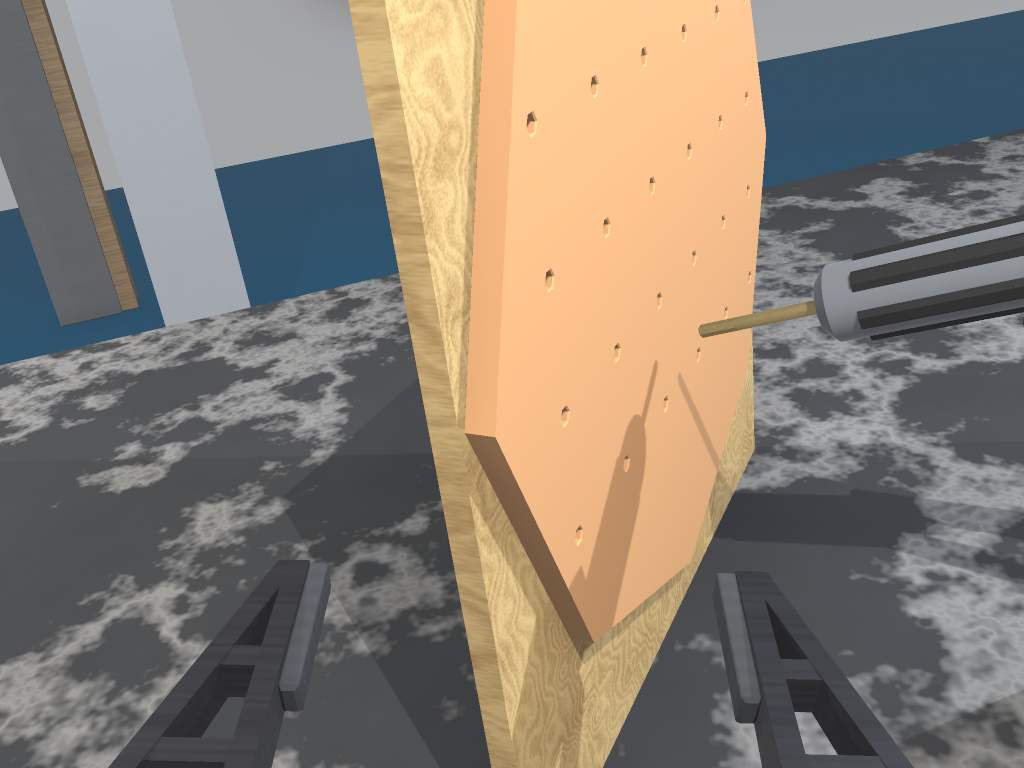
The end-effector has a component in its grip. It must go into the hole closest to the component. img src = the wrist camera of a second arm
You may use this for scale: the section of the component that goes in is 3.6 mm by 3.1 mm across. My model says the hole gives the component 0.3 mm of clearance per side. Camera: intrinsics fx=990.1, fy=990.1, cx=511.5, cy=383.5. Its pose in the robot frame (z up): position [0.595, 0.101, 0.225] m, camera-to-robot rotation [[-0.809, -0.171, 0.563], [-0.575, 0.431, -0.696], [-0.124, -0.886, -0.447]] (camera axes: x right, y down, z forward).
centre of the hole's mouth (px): (659, 300)
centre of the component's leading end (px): (700, 331)
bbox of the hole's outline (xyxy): [657, 293, 661, 308]
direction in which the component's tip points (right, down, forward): [-0.82, 0.17, 0.55]
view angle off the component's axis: 68 degrees
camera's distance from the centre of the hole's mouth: 26.9 cm
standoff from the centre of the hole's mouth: 10.9 mm
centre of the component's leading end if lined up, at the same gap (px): (699, 303)

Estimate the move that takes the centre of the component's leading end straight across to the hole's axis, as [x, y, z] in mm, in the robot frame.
[0.0, 0.2, 8.3]

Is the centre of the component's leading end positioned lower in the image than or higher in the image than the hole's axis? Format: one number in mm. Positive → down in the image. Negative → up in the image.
7.4

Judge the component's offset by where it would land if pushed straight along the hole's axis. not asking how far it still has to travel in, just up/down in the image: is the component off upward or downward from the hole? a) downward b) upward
a

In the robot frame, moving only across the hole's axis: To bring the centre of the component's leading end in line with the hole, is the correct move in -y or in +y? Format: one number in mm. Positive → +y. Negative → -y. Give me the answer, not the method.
0.2

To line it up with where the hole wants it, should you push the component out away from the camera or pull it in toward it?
Pull in

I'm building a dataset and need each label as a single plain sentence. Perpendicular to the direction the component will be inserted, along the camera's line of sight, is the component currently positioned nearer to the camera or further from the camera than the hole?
It is positioned further from the camera.

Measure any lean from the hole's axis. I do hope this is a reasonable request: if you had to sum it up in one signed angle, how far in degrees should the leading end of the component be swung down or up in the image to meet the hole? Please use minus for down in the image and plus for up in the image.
+15°

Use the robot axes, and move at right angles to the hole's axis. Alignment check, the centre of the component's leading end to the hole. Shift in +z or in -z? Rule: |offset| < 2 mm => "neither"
+z

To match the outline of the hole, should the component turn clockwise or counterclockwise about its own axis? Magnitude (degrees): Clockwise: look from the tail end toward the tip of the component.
Hard to tell from this view: somewhere between 34 degrees clockwise and 2 degrees counterclockwise. I'd look again from closer, or from another side.

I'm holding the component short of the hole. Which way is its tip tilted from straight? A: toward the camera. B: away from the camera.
B
